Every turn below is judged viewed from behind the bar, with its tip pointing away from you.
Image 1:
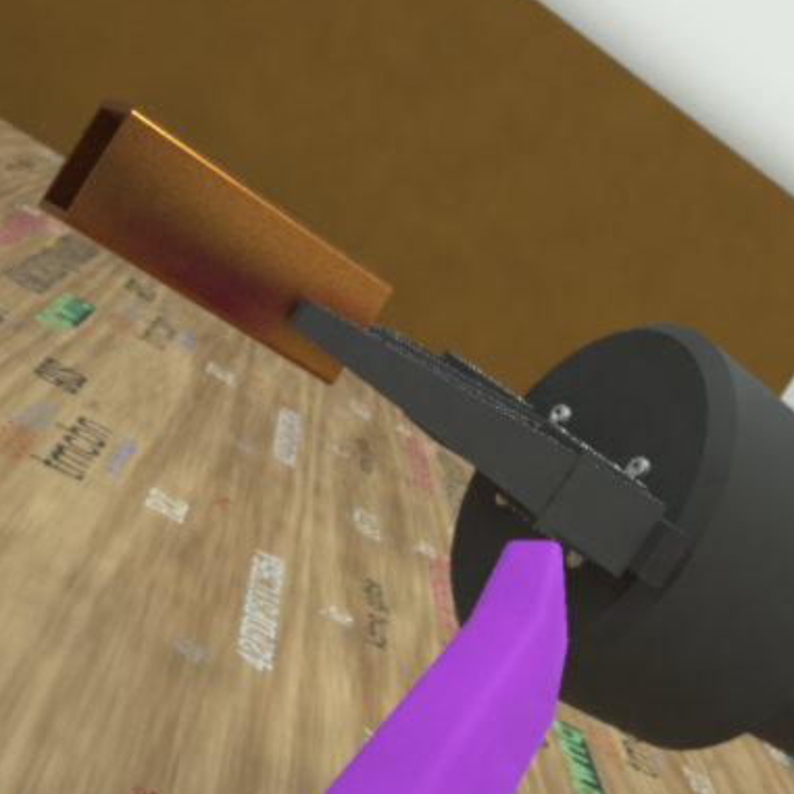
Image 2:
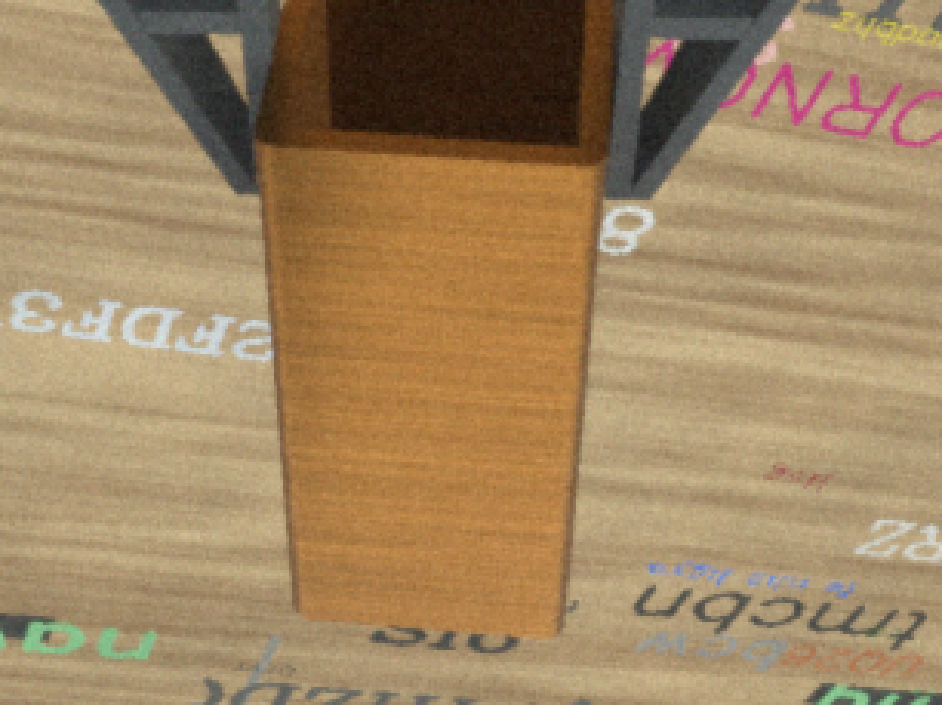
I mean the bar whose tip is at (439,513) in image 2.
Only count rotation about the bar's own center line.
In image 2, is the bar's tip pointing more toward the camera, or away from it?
Away

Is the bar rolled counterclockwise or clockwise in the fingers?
Clockwise
